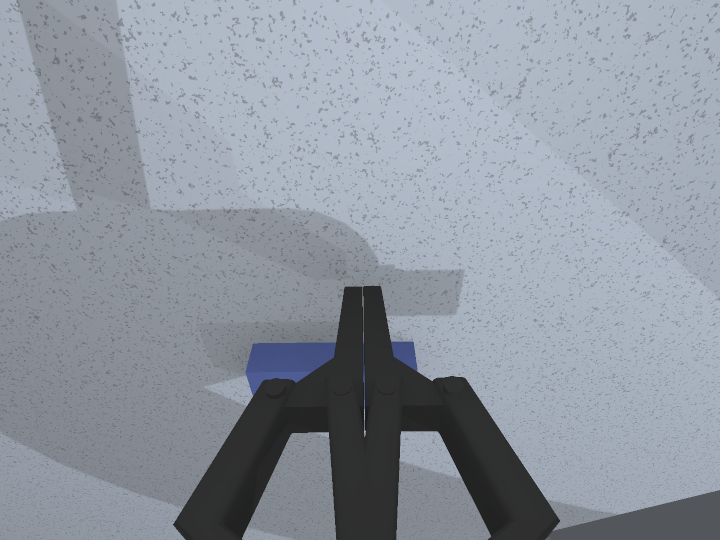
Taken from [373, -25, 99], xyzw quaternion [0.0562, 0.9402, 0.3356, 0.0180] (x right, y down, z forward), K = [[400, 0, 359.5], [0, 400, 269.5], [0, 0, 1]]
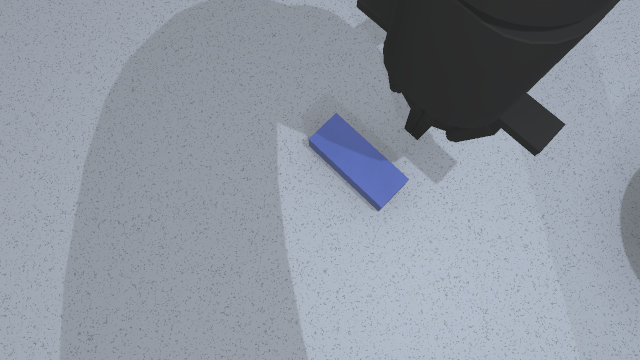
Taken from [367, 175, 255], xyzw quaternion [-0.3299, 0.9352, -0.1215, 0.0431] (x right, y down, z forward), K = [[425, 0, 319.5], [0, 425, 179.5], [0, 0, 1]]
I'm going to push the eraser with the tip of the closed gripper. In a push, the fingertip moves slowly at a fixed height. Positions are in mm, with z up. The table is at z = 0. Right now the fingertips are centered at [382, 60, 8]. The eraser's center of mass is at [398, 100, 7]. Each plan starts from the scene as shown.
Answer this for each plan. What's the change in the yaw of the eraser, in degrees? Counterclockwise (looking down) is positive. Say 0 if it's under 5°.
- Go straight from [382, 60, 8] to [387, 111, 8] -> -41
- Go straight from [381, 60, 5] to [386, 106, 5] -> -33
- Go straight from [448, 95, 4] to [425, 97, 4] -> 0
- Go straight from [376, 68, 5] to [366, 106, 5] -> -28
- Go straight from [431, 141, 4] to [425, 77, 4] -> -48
